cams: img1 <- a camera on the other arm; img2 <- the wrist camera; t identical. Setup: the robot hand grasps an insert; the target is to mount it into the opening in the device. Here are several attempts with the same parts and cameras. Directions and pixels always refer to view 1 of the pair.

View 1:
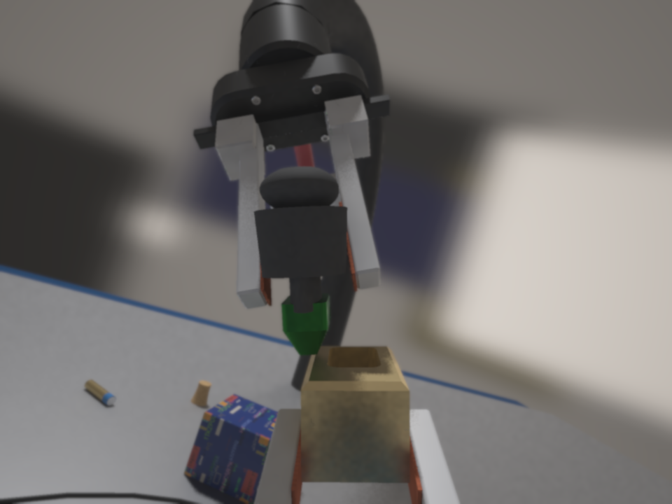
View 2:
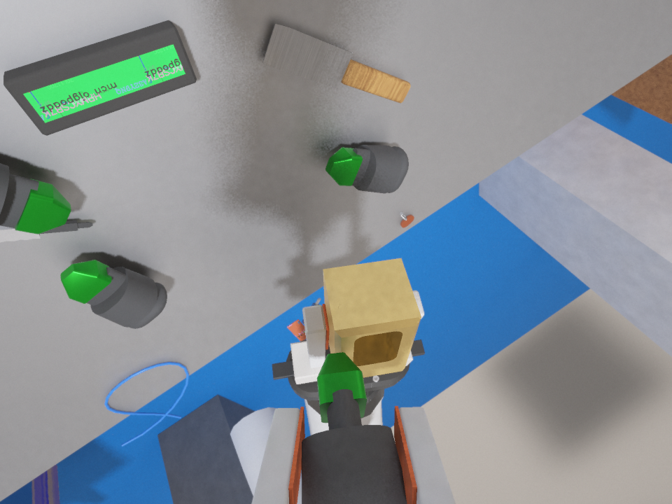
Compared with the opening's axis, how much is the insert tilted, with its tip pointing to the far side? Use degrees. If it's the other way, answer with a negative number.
+1

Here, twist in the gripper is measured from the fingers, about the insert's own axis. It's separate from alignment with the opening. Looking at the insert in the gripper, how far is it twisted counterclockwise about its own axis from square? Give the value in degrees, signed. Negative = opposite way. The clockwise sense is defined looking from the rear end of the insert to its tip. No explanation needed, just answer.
-1

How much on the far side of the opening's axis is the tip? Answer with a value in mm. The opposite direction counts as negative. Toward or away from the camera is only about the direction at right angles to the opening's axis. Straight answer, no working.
+2
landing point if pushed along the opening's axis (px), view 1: [309, 355]

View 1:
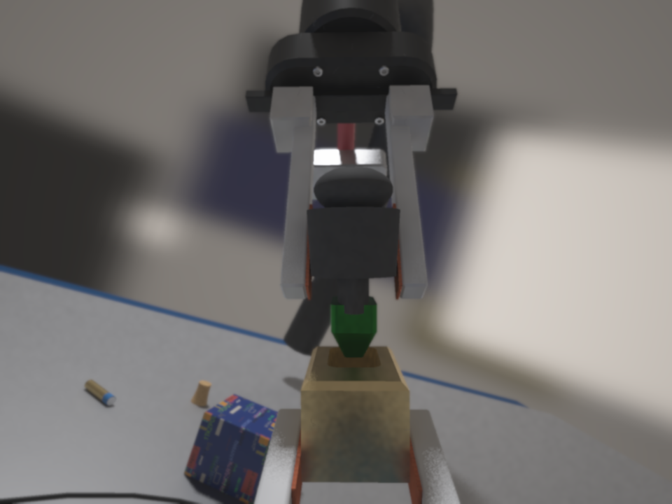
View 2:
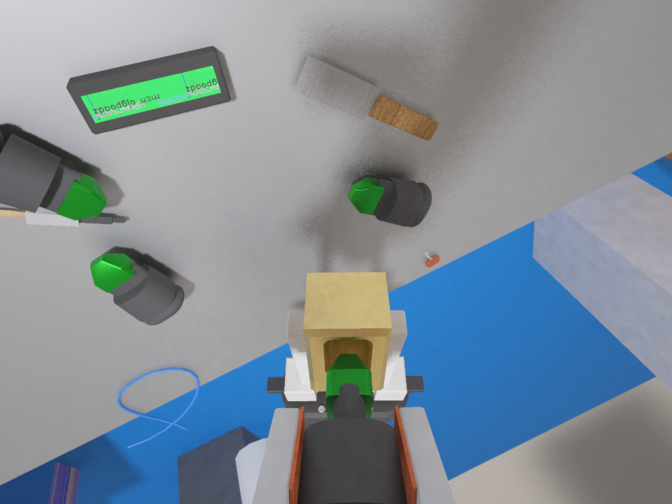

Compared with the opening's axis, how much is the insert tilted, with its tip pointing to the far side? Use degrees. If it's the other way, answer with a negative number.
0

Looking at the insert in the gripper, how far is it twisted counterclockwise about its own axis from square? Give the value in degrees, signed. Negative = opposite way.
0

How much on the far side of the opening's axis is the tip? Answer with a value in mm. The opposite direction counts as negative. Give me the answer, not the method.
0
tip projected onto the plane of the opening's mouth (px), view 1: [353, 356]

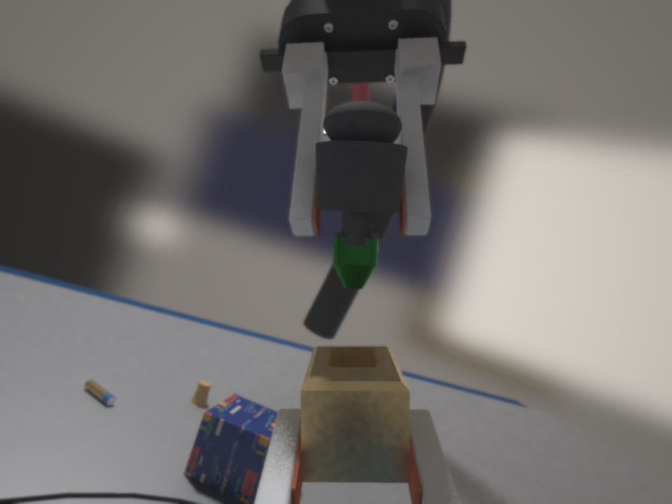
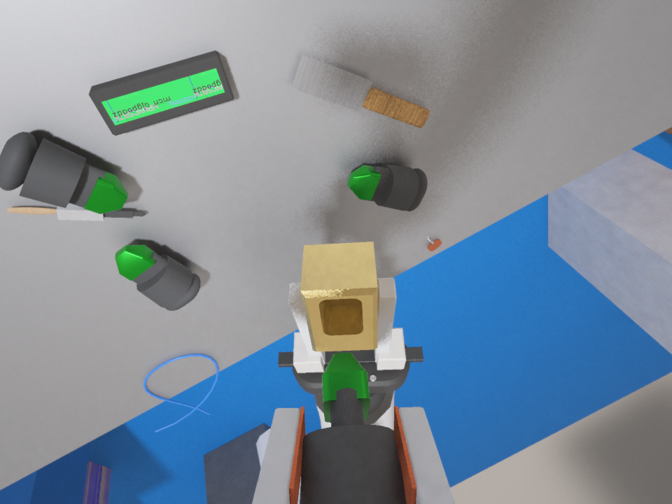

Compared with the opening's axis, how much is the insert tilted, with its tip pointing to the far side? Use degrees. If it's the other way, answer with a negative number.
+6

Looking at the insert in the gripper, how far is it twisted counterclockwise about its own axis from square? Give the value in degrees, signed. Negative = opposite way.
0

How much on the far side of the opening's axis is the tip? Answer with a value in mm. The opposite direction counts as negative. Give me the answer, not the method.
+10
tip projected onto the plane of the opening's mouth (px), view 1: [354, 350]

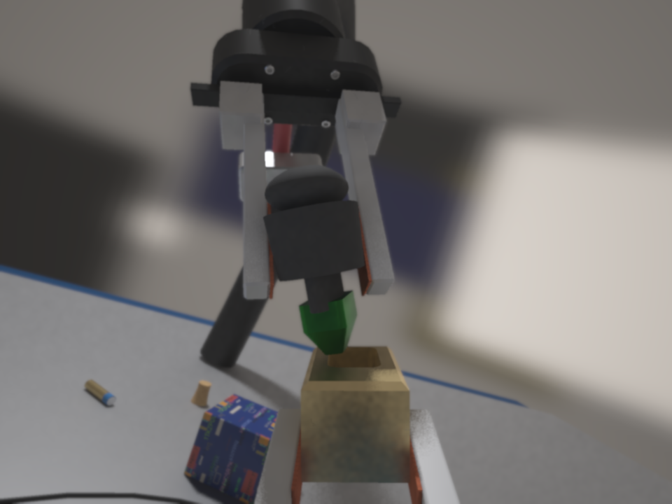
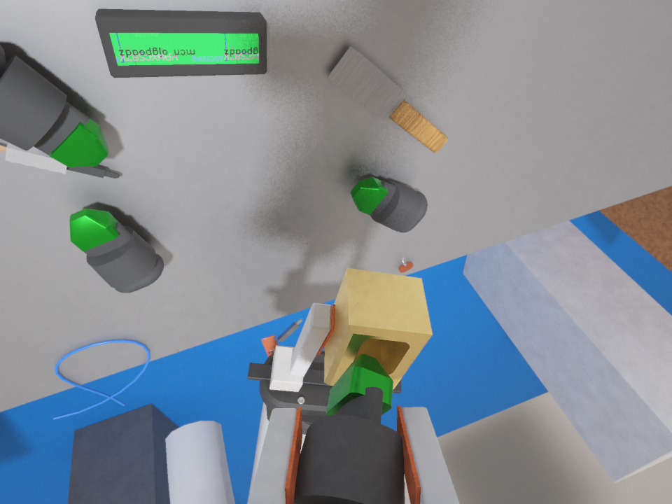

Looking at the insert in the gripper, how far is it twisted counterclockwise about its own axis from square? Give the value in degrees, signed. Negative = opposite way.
-25
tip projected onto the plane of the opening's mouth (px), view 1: [336, 356]

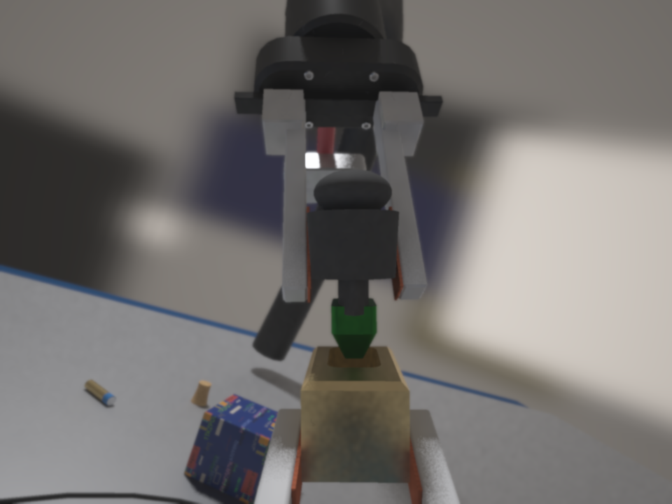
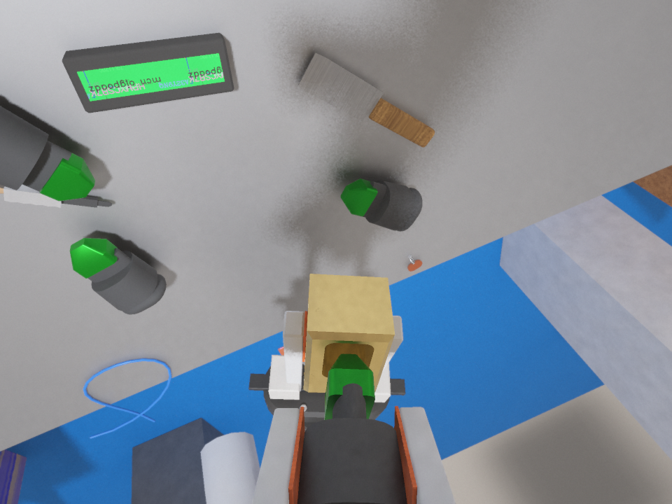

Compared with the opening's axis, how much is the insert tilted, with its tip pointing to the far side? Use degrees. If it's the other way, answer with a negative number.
-1

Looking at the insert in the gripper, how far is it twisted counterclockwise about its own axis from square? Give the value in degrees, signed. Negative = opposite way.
-6

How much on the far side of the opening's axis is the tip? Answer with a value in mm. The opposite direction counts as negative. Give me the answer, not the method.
+1
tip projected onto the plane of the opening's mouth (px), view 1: [353, 355]

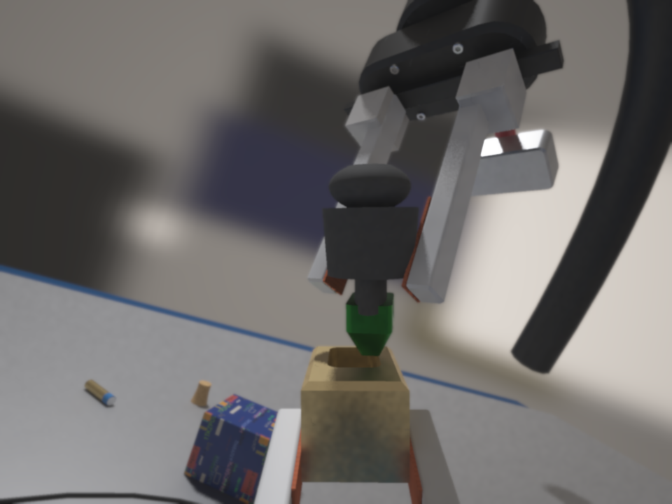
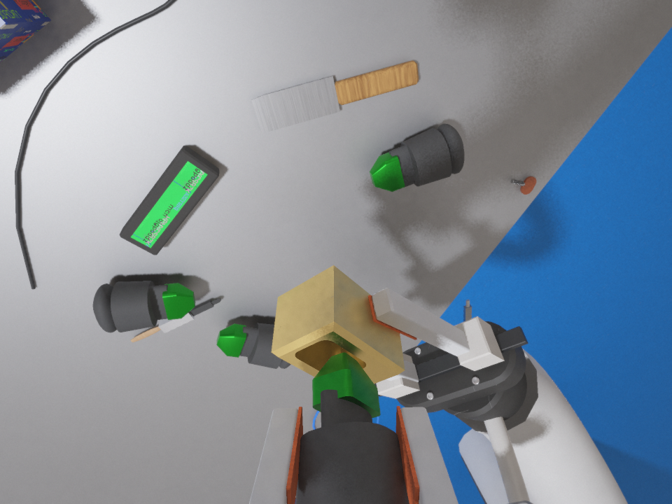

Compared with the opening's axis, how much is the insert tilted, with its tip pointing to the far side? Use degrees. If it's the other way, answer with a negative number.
+4

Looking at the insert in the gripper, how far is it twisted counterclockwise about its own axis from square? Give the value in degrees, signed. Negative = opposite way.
+31
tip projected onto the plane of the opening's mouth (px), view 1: [371, 356]
